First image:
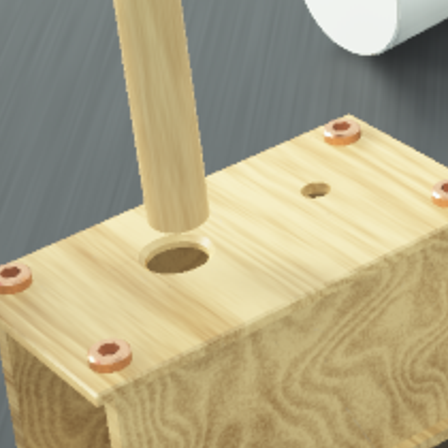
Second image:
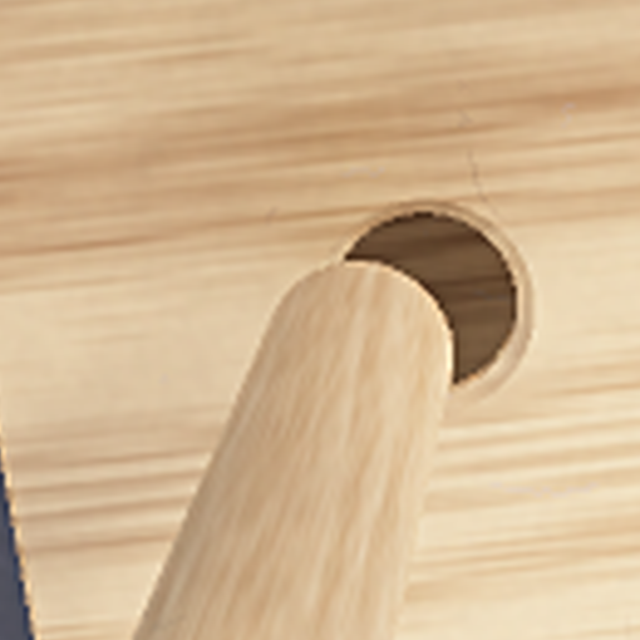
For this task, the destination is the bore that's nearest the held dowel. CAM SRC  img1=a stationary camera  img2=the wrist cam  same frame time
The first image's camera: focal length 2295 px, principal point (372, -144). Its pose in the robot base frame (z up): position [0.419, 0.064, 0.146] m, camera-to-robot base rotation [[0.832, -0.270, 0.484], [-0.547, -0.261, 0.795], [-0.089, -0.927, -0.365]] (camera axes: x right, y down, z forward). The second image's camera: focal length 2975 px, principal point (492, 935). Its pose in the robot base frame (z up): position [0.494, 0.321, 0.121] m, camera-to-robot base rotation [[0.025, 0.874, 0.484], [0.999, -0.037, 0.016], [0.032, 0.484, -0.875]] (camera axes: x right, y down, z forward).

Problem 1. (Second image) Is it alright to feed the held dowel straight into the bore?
No. Swing the held dowel's tail end 4.6° to the right and 2.3° further from the camera, pivoting on its leading end. Move the held dowel 3.1 mm to the right. Then push it straight in.
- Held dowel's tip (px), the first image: (178, 214)
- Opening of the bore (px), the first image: (176, 253)
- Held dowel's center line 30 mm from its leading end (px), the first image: (151, 28)
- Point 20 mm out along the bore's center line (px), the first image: (159, 127)
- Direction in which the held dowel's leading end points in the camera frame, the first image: [0.08, 0.89, 0.45]
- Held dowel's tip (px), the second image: (358, 355)
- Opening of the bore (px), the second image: (424, 310)
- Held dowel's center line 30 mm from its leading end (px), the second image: (288, 575)
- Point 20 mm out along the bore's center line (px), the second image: (430, 450)
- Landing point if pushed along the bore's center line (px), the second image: (359, 305)
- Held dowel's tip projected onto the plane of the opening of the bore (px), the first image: (185, 263)
